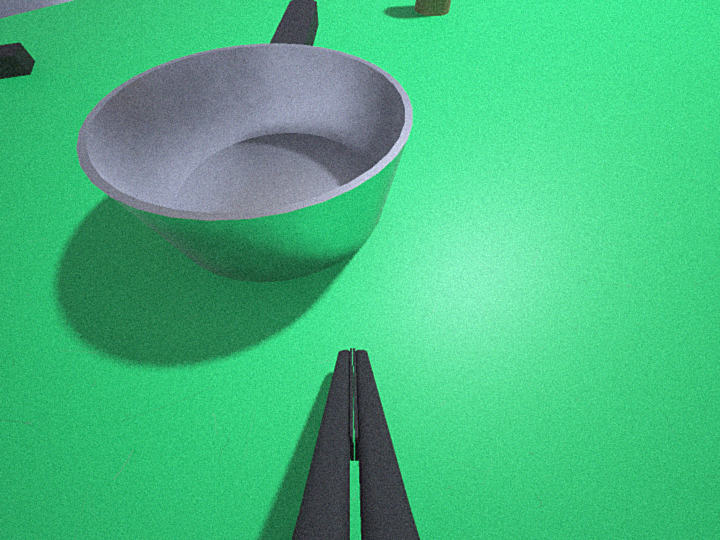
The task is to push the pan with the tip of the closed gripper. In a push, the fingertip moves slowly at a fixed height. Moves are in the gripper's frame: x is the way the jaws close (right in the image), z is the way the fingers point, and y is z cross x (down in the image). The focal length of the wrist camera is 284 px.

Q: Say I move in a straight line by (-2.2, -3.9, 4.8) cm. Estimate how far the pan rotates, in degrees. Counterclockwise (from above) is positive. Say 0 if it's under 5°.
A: 0

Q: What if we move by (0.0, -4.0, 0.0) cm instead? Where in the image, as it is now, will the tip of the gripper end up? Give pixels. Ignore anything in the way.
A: (351, 260)
